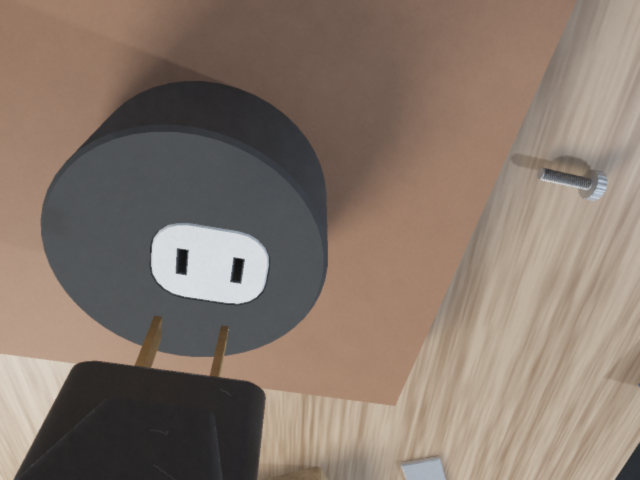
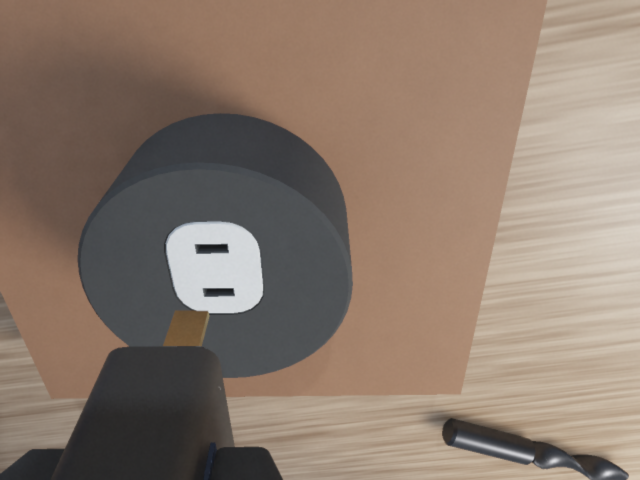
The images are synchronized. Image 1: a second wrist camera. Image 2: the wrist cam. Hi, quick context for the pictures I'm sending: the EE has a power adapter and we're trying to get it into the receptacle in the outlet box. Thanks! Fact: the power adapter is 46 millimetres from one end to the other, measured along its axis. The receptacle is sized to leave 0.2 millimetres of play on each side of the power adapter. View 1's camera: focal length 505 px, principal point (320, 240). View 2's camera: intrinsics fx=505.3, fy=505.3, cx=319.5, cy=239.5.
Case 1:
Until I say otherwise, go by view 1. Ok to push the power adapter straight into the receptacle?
Yes. It's lined up and straight, so slide it straight in.

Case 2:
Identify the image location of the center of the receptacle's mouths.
(209, 266)

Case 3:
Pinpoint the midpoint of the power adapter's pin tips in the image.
(191, 331)

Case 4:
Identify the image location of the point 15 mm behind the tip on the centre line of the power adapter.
(172, 393)

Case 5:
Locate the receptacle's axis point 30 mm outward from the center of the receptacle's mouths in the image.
(180, 366)

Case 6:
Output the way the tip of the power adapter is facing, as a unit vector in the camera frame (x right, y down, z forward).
[0.00, -0.56, 0.83]

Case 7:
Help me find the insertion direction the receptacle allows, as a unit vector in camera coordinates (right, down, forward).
[0.00, -0.56, 0.83]

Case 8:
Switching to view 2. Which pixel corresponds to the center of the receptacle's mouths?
(215, 271)

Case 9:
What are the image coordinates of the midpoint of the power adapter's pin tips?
(197, 336)

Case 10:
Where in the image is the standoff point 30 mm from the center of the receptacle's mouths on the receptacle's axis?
(187, 371)

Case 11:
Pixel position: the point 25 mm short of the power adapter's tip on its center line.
(166, 450)

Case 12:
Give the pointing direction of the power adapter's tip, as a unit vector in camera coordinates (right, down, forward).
[0.00, -0.56, 0.83]

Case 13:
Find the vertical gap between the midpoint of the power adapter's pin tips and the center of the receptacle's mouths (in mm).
21 mm

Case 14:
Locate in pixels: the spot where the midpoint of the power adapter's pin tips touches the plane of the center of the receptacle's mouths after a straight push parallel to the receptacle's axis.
(215, 271)

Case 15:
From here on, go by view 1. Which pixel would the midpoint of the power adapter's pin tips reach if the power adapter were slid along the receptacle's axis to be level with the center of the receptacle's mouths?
(210, 266)
